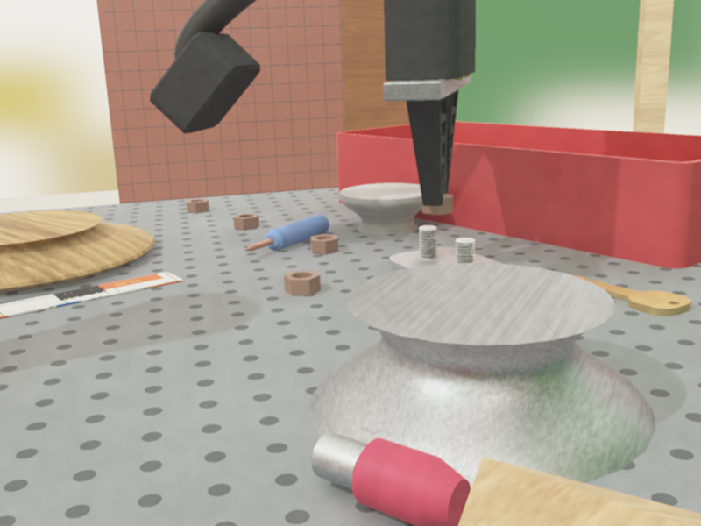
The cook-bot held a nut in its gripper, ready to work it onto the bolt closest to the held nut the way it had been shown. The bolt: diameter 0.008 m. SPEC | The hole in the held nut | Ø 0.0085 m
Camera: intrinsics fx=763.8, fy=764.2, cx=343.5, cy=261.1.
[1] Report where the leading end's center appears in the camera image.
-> (437,211)
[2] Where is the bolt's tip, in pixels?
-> (428,227)
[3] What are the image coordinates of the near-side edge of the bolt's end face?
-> (428,229)
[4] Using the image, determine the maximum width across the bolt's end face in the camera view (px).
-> 18 px
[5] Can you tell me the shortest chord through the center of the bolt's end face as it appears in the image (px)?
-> 4 px
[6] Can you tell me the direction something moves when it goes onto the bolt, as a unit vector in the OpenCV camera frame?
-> [0.04, 0.97, 0.26]
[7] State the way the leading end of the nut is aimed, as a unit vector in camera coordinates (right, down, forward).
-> [0.02, 0.97, 0.25]
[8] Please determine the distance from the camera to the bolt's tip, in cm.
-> 33.7 cm
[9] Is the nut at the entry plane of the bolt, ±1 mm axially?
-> No
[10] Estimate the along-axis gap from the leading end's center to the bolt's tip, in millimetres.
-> 7.0 mm
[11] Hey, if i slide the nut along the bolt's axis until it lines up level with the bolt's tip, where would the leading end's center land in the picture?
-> (437,227)
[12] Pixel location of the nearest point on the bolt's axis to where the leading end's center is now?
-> (427,211)
